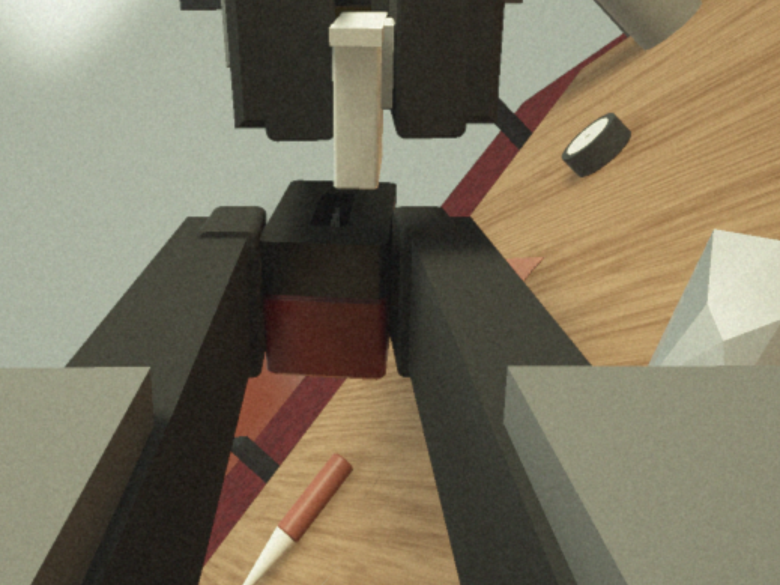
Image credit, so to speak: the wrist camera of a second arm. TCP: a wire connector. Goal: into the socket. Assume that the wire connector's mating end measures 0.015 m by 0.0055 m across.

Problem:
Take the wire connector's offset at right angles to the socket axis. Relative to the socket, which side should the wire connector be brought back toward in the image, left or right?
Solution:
Left

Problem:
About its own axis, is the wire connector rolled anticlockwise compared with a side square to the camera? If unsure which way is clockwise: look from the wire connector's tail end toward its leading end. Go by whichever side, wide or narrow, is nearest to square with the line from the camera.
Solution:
No

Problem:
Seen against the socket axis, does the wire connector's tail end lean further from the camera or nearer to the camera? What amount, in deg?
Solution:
0°

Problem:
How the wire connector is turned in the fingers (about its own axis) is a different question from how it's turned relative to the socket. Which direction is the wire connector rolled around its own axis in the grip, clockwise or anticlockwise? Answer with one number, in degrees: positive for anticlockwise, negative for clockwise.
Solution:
-5

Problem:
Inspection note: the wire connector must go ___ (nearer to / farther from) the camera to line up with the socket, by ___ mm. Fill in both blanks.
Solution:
Farther from, 20 mm

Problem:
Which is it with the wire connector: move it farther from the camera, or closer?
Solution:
Move it farther from the camera, 20 mm.
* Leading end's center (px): (359, 171)
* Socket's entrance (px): (333, 208)
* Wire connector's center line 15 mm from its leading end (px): (360, 57)
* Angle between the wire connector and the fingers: 89°

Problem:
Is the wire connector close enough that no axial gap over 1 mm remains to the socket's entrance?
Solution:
No
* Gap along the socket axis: 13 mm
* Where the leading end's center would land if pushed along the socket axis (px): (360, 258)
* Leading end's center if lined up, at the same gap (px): (332, 133)
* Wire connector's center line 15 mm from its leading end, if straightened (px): (359, 57)
